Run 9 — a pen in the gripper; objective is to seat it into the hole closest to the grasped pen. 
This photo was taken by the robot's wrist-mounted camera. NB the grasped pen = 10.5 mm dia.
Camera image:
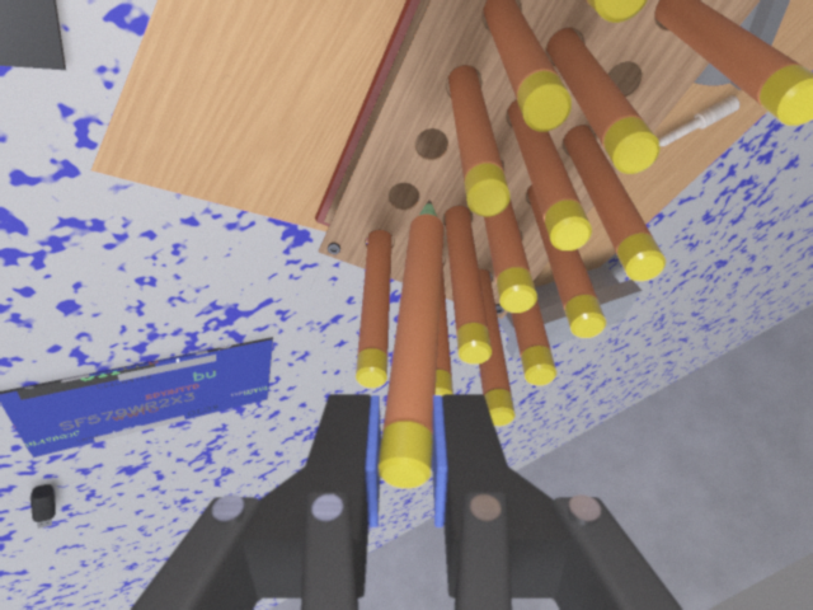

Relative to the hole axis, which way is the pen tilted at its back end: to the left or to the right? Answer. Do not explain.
left

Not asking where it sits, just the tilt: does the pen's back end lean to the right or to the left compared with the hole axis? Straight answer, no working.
left

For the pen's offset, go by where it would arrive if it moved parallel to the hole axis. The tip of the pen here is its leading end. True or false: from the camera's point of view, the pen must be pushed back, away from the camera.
False

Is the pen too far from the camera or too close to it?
Too far from the camera, by 2.3 mm.

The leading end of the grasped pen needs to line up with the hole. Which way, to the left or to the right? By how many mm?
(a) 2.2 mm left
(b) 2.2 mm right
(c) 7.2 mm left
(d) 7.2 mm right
b

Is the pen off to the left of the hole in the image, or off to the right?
It's off to the left.

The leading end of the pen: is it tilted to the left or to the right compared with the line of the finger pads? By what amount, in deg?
right, 4.6 degrees
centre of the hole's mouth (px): (431, 144)
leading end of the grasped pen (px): (429, 201)
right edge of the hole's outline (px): (448, 143)
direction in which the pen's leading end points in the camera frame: [0.08, -0.67, 0.74]
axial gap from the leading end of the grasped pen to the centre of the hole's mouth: 36.0 mm
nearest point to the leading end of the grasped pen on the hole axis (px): (435, 194)
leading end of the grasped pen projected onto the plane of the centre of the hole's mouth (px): (426, 150)
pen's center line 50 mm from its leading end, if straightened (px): (435, 302)
